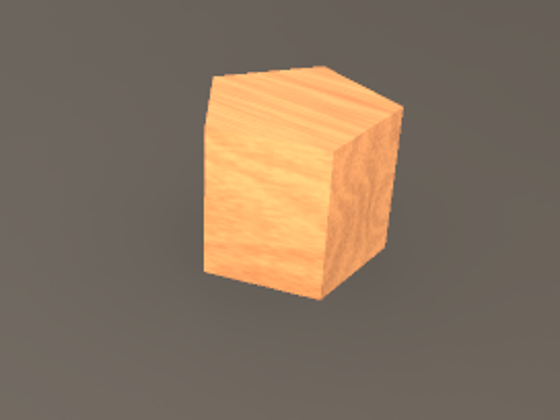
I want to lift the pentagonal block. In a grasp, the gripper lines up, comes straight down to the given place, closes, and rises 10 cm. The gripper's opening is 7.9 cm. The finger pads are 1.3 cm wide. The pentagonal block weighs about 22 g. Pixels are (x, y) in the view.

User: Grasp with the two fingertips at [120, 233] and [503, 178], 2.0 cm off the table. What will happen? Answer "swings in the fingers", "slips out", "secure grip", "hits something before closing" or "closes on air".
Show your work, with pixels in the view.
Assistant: Way in: clear.
The fingers overlap it by 1.3 cm from their tips.
They meet a corner or a slope.
That's too steep for friction to hold.
Answer: slips out
